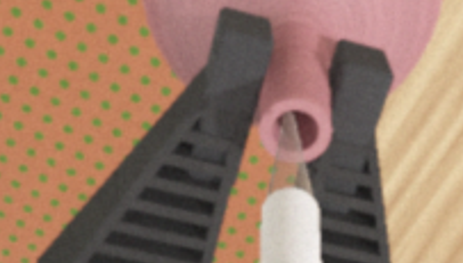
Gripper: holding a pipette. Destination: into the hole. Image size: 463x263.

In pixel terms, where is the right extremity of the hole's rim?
(319, 131)

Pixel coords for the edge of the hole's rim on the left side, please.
(271, 132)

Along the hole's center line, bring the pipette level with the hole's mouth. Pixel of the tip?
(288, 105)

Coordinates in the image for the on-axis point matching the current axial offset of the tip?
(295, 142)

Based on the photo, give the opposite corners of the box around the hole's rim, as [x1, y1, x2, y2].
[271, 110, 319, 152]

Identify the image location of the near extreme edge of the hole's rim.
(295, 110)

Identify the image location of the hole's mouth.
(295, 131)

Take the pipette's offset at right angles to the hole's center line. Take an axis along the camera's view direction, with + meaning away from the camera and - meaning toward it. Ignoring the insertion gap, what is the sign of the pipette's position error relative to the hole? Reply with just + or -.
-

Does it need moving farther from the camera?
Yes.

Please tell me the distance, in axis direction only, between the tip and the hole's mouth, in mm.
3 mm

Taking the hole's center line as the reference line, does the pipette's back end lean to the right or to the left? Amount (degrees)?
0 degrees

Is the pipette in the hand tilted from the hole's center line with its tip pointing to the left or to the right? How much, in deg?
0 degrees

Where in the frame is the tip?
(288, 116)

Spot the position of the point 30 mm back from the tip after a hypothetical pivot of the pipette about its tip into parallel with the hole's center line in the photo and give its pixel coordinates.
(290, 254)
